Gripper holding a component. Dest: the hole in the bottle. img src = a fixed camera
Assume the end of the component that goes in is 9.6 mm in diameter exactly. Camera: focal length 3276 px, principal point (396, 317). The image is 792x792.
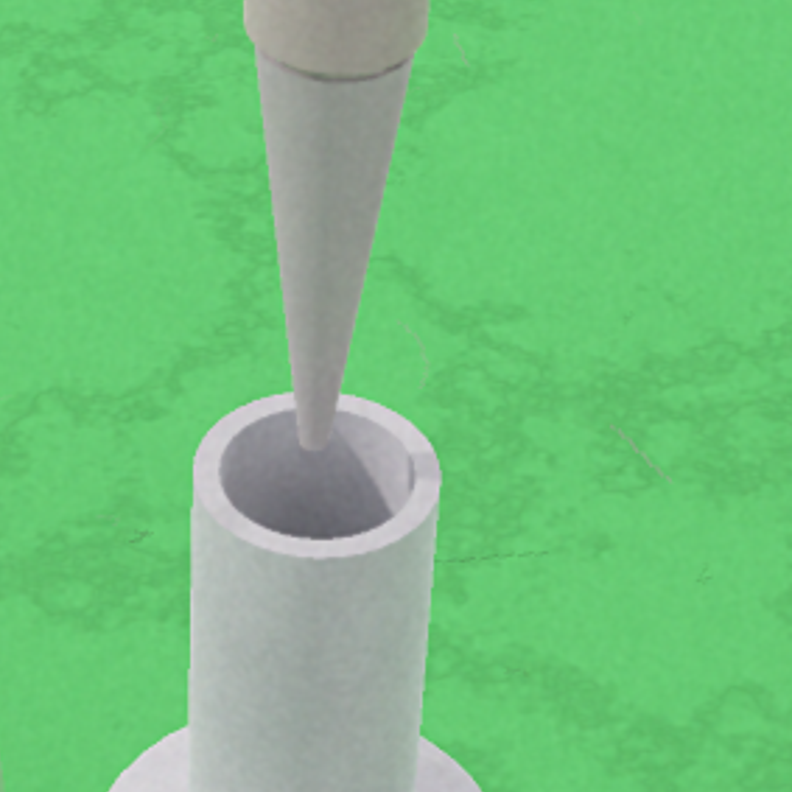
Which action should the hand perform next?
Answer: It's lined up and straight, so guide it straight in.
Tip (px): (314, 441)
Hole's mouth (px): (317, 472)
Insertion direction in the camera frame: [-0.05, 0.77, 0.63]
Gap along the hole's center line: 2 mm
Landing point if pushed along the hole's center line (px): (313, 462)
